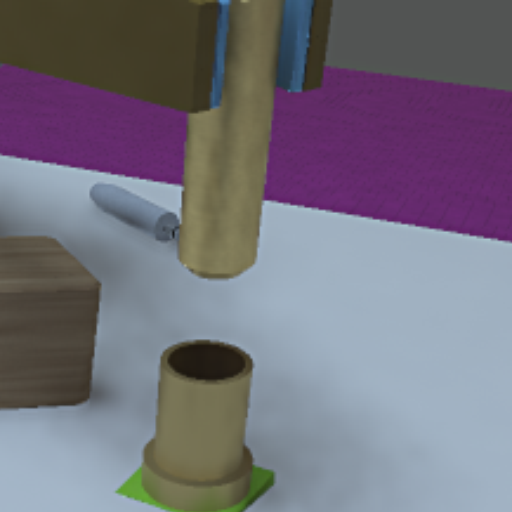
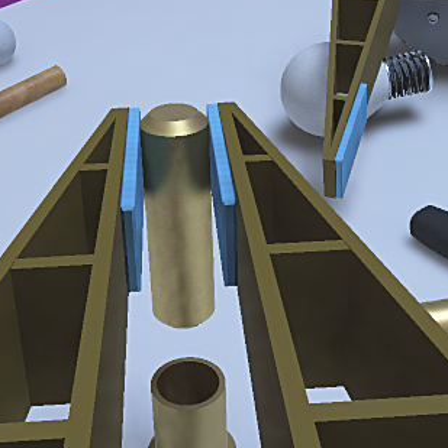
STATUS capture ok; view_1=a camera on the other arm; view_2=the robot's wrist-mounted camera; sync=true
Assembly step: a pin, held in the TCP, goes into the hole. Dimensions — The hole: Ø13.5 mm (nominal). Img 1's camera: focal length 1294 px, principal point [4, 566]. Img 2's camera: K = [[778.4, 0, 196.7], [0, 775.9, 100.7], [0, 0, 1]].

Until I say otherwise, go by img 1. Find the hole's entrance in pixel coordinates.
[206, 361]
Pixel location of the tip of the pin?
[215, 268]
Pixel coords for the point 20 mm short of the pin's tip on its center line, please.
[226, 149]
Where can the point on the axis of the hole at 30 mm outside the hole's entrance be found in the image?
[222, 194]
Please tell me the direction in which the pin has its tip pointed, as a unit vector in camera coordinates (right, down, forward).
[0.01, 0.79, 0.61]
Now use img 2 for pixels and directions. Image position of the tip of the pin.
[184, 315]
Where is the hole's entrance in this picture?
[188, 382]
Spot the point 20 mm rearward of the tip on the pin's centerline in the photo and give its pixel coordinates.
[179, 231]
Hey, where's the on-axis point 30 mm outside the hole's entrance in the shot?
[181, 263]
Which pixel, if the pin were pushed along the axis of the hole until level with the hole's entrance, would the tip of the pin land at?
[187, 382]
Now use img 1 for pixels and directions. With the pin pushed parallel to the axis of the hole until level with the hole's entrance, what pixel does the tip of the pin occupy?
[207, 361]
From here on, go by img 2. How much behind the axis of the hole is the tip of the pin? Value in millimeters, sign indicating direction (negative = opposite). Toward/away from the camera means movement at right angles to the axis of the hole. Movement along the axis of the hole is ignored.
0
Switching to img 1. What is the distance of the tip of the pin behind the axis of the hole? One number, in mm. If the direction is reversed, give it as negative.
0
